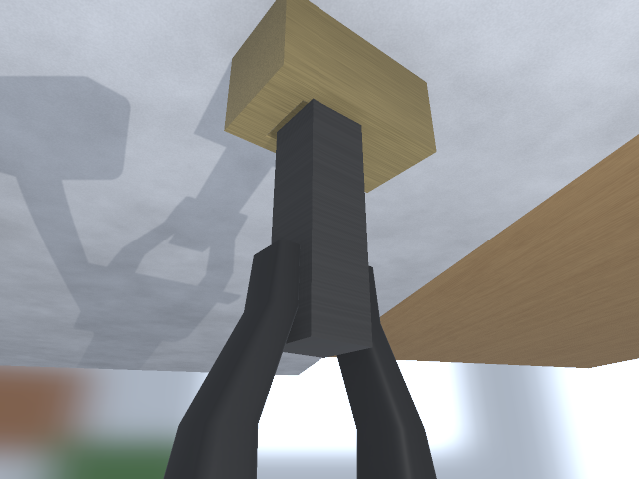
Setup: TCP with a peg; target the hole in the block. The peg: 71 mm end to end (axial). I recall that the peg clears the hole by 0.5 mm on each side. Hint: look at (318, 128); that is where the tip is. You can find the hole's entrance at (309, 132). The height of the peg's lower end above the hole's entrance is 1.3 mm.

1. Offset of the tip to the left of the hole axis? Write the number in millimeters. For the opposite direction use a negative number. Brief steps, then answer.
Tip at (318, 128), hole at (309, 132)
Gap along the axis ≈ 1.3 mm
Pushed straight in, it lands at (318, 125)
Its miss has a component of 9.0 px to the right
Scale that way ≈ 3.02 px/mm
Offset = 9.0 / 3.02 = 3.0 mm
So: -3.0

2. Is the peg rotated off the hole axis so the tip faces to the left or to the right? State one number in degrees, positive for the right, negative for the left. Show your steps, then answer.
Tip at (318, 128)
50 mm back along its center line: (318, 272)
If it were straight, that would be at (319, 272)
The difference has a component of 0.9 px to the left
At about 3.6 px/mm, that's 0.9 / 3.6 = 0.2 mm
Its back end leans asin(0.2 / 50) = 0° that way
So: 0

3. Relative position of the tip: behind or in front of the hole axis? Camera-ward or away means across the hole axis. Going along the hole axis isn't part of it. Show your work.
Tip at (318, 128), hole at (309, 132)
Gap along the axis ≈ 1.3 mm
Pushed straight in, it lands at (318, 125)
Its miss has a component of 7.1 px toward the viewer
Scale that way ≈ 1.96 px/mm
Offset = 7.1 / 1.96 = 3.6 mm
So: in front

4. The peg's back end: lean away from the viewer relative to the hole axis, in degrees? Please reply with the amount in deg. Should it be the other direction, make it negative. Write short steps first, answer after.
If it were straight, the peg would be seen about 51° from end-on
It's seen about 51° from end-on
Its back end leans 51 - 51 = 0°
So: 0
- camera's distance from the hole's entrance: 15.2 cm
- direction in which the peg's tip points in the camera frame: [0.00, -0.90, 0.43]
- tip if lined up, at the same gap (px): (309, 135)
